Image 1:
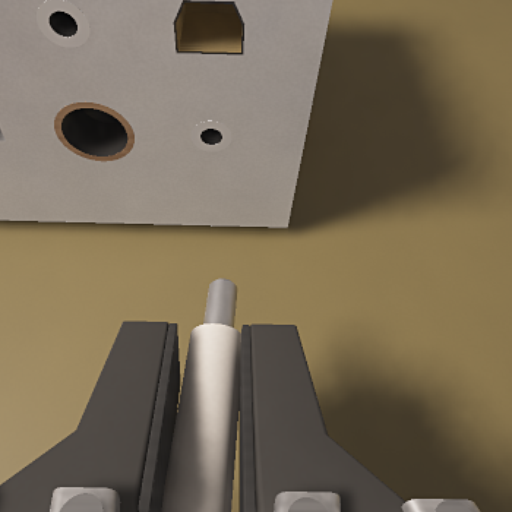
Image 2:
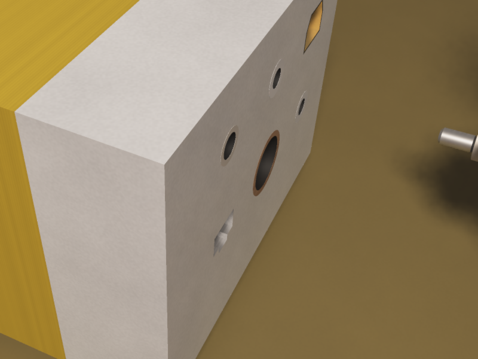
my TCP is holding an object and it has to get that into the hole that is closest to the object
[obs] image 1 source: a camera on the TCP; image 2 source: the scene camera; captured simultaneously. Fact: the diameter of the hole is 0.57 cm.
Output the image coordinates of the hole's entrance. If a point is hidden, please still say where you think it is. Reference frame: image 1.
(211, 136)
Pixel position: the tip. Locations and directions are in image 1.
(223, 284)
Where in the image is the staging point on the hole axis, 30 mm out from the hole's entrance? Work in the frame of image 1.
(204, 231)
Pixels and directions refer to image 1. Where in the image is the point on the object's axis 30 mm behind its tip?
(202, 461)
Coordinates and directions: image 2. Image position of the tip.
(439, 135)
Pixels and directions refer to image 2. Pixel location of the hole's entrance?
(301, 106)
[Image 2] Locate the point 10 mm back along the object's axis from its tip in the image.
(472, 144)
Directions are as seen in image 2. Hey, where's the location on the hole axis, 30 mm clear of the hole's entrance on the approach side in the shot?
(391, 134)
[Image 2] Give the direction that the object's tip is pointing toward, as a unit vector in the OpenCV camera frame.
[-0.88, -0.29, 0.37]
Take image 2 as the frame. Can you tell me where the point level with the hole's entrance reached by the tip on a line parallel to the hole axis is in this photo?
(306, 94)
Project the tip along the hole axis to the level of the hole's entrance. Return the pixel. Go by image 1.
(228, 131)
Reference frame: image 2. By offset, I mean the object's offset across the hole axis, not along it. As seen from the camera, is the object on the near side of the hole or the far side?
far
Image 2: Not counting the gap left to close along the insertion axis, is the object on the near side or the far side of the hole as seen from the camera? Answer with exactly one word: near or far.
far
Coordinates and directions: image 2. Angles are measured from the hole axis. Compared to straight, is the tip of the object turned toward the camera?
No
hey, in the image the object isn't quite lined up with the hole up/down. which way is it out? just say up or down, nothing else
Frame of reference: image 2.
up
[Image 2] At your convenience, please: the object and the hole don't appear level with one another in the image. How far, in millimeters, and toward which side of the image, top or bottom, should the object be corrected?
Toward the bottom, 4 mm
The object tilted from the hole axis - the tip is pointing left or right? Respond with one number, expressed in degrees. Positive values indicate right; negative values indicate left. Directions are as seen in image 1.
5
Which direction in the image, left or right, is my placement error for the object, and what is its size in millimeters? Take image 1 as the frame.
Right, 4 mm
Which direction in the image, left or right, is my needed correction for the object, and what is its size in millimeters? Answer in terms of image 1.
Left, 4 mm
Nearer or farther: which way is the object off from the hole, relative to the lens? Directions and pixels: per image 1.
Nearer
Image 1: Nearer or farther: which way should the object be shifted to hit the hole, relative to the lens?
Farther
